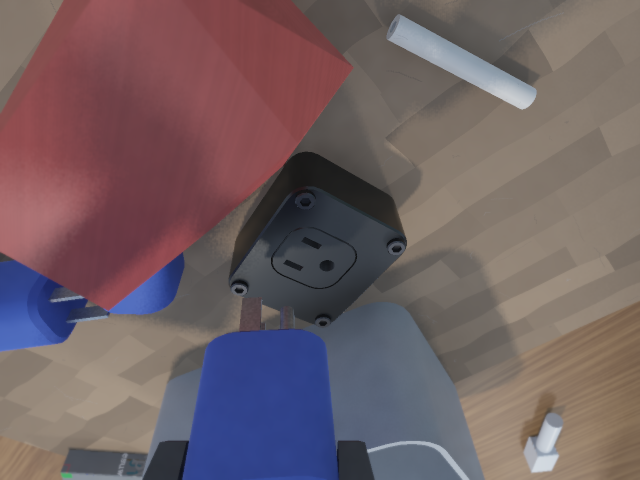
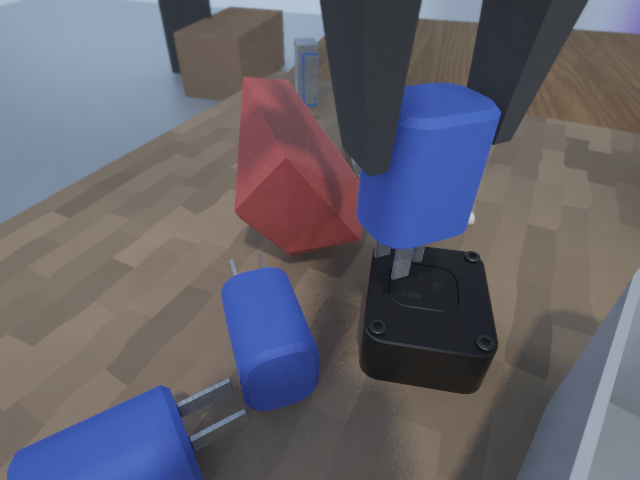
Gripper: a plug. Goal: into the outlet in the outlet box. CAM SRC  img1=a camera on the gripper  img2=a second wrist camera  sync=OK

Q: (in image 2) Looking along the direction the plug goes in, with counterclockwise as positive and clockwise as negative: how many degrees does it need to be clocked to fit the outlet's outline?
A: -33.4°
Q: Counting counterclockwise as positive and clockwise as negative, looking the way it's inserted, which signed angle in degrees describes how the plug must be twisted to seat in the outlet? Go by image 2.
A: -33.4°
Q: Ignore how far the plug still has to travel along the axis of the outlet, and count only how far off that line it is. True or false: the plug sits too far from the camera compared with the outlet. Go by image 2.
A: False
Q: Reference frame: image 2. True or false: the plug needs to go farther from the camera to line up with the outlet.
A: True
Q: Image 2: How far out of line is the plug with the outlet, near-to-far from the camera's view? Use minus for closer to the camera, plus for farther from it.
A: -12.8 mm
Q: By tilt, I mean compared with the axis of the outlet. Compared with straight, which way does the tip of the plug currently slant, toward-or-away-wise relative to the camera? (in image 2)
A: Toward the camera
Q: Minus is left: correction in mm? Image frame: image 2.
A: 9.7 mm
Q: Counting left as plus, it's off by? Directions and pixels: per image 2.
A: 9.7 mm
